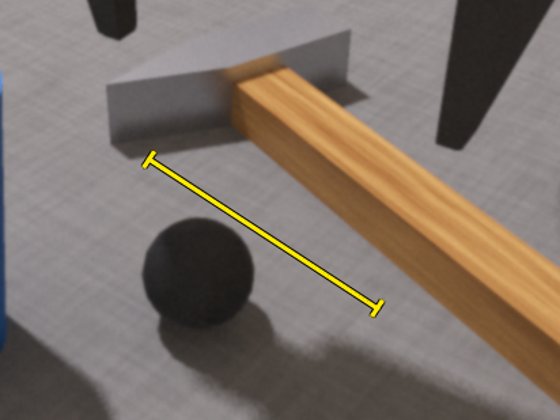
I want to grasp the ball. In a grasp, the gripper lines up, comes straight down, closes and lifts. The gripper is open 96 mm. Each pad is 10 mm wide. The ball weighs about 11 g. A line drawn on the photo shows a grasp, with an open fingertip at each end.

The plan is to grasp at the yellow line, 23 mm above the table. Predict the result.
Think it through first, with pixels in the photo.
Open fingertips: (149, 159) and (377, 308)
Way in: clear.
Between the pads: nothing. They close 1 mm to the side of it.
Answer: The fingers miss it, and close on air.
